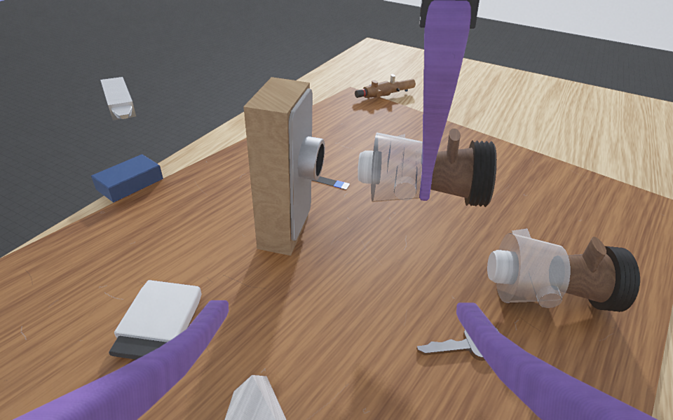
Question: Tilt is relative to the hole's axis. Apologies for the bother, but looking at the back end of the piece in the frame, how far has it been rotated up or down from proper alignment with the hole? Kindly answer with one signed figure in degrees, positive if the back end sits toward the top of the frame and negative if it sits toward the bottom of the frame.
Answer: +6°
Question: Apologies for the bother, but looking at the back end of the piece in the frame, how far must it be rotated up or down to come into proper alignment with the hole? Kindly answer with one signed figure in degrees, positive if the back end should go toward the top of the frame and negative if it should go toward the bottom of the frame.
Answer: -6°
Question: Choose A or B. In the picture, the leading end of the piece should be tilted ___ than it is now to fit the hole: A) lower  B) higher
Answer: B
